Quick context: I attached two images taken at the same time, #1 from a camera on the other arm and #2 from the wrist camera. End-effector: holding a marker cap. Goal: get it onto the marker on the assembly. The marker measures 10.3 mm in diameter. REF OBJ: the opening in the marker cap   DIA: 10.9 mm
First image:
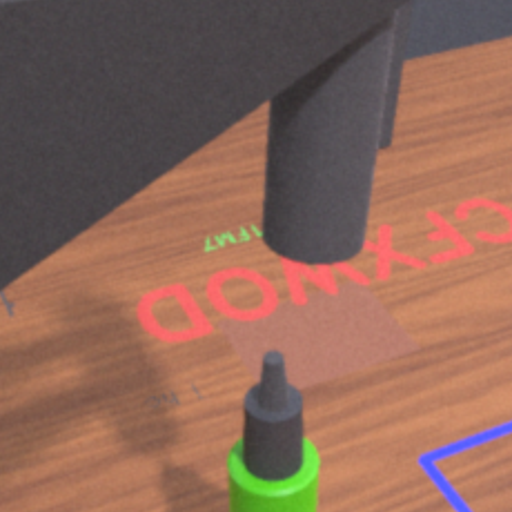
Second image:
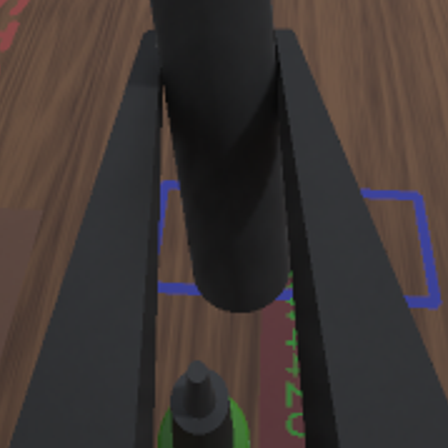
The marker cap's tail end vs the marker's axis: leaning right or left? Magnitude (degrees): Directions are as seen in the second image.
Left, 3°
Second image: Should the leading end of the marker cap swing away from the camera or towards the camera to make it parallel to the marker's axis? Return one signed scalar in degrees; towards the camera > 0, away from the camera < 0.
-6
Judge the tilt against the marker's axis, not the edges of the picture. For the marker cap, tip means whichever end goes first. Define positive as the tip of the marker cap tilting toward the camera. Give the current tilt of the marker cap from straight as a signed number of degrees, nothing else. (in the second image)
6
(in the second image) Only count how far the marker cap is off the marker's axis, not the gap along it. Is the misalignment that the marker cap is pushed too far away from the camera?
Yes
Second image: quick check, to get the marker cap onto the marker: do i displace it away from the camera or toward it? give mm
toward the camera, 1.1 mm
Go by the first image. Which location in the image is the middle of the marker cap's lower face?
[312, 239]
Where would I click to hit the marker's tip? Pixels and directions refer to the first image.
[273, 357]
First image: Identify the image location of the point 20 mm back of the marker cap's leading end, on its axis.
[328, 80]
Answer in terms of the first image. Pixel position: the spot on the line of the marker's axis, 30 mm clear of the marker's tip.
[274, 179]
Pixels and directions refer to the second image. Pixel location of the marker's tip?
[197, 371]
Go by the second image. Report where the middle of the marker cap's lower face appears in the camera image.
[241, 267]
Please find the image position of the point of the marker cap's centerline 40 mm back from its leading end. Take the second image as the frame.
[214, 28]
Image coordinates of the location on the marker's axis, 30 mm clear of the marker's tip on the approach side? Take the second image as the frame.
[186, 257]
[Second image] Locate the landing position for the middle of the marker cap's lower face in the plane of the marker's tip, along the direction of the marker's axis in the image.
[244, 359]
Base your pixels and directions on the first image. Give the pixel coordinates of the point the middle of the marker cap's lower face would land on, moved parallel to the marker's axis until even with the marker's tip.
[307, 382]
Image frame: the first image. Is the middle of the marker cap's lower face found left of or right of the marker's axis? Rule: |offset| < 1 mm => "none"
Right
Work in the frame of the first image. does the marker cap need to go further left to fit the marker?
yes
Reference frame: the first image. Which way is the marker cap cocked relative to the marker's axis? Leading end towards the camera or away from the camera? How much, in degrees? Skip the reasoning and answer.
Towards, 6°
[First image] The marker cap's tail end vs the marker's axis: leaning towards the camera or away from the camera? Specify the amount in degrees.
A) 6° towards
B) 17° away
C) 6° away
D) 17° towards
C
